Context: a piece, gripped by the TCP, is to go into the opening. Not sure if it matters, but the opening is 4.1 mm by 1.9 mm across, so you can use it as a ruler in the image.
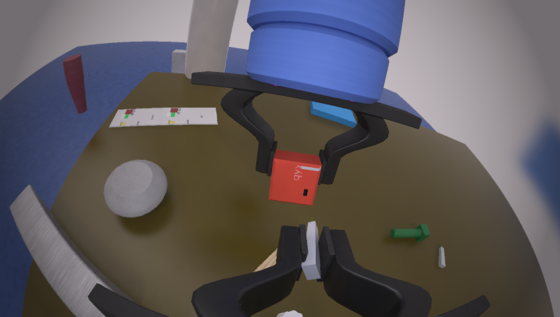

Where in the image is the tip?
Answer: (313, 220)
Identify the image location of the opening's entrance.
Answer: (305, 192)
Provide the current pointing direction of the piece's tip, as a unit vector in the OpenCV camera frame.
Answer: [0.15, -0.32, 0.94]
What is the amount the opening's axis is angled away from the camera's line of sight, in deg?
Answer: 30
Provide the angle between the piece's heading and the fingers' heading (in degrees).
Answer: 8
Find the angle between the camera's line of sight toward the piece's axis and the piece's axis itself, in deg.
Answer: 36
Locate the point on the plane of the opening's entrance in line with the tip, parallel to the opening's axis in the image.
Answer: (310, 197)
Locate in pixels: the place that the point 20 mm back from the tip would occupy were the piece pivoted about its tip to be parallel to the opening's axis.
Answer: (316, 252)
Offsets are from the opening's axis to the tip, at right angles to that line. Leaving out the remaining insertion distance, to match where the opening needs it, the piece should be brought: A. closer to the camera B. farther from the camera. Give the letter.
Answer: A
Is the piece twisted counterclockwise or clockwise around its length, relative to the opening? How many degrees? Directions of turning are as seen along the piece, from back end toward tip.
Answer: Unclear from this view: somewhere between 10° counterclockwise and 50° counterclockwise. A closer look or another angle would help.
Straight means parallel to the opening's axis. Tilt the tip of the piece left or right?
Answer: Left
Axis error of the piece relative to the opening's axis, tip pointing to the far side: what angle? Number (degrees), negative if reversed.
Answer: +3
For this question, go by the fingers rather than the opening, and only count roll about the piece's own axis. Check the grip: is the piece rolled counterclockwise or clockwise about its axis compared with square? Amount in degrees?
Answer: Hard to tell from this view: probably between 1° counterclockwise and 42° counterclockwise. I'd look again from closer, or from another side.
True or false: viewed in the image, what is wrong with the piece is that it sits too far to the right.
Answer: True
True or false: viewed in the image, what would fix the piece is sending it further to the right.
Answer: False
